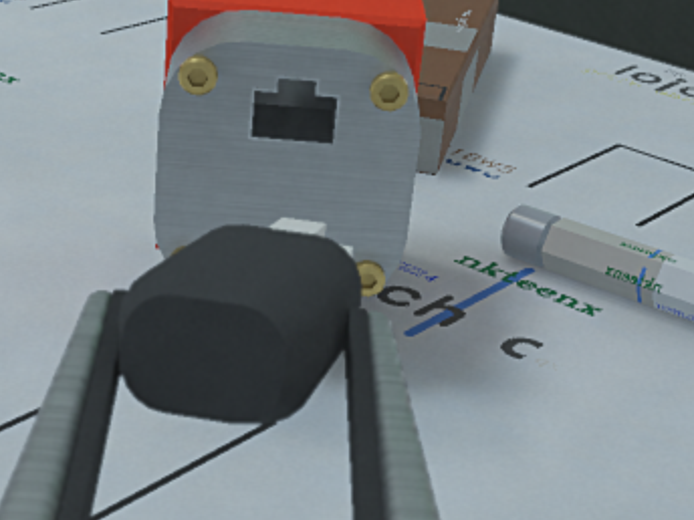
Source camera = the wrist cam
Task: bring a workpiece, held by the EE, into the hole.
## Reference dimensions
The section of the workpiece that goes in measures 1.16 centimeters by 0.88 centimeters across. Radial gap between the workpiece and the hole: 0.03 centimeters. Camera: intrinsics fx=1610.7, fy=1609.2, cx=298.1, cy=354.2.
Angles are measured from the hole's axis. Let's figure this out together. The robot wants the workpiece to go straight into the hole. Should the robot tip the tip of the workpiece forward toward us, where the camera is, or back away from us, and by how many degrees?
Forward toward us, 15 degrees.
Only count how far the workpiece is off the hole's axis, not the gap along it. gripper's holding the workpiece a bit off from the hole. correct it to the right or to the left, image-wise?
to the left
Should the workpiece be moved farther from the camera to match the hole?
Yes
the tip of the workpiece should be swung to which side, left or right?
left
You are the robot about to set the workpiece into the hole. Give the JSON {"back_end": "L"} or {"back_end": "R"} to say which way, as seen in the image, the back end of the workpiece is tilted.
{"back_end": "L"}
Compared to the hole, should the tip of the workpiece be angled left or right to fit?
Left.
